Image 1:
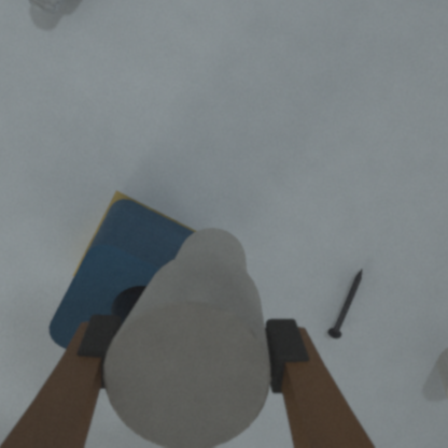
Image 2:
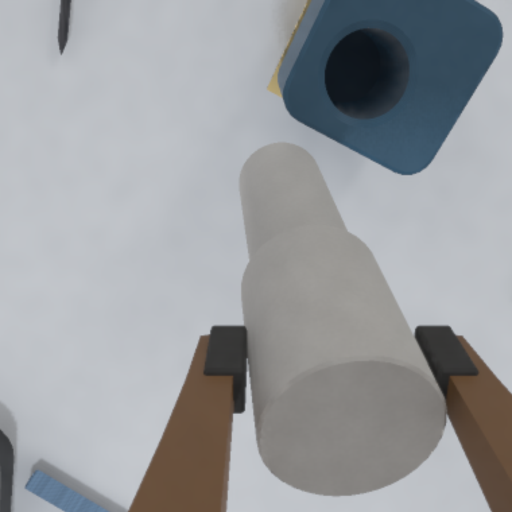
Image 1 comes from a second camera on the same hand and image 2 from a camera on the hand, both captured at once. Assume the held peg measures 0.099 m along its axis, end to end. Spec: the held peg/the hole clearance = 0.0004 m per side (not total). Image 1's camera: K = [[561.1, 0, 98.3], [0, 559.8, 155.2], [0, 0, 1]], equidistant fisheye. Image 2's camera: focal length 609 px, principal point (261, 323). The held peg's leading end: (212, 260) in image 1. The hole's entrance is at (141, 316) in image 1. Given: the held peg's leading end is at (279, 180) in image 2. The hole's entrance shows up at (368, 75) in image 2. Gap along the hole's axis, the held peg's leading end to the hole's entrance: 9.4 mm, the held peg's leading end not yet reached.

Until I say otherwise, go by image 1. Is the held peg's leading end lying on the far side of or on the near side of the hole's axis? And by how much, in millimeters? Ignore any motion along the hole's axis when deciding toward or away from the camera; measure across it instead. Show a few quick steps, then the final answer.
Tip at (212, 260), hole at (141, 316)
Gap along the axis ≈ 9.4 mm
Pushed straight in, it lands at (211, 250)
Its miss has a component of 69.6 px to the near side
Scale that way ≈ 2.54 px/mm
Offset = 69.6 / 2.54 = 27.4 mm
Final answer: 27.4 mm to the near side
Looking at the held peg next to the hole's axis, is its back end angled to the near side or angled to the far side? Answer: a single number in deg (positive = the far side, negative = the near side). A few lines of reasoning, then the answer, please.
If it were straight, the held peg would be seen about 21° from end-on
It's seen about 12° from end-on
Its back end leans 21 - 12 = 9° to the near side, so its tip points to the far side
Final answer: -9
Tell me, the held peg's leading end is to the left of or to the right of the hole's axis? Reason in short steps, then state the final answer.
Tip at (212, 260), hole at (141, 316)
Gap along the axis ≈ 9.4 mm
Pushed straight in, it lands at (211, 250)
Its miss has a component of 65.0 px right
Scale that way ≈ 2.78 px/mm
Offset = 65.0 / 2.78 = 23.4 mm
Final answer: right
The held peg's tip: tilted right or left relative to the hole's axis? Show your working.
Tip at (212, 260)
50 mm back along its center line: (203, 300)
If it were straight, that would be at (218, 329)
The difference has a component of 17.6 px left
At about 3.97 px/mm, that's 17.6 / 3.97 = 4.4 mm
Its back end leans asin(4.4 / 50) = 5° that way, so its tip points right
Final answer: right
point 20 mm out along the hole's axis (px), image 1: (136, 342)
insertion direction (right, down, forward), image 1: [0.16, -0.17, 0.97]
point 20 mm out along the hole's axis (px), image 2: (381, 80)
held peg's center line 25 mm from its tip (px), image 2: (290, 218)
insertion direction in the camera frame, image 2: [0.00, -0.43, 0.90]
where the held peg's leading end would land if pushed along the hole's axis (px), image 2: (278, 173)
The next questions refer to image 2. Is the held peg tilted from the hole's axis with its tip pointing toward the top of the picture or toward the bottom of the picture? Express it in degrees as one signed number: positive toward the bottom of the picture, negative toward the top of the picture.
-9
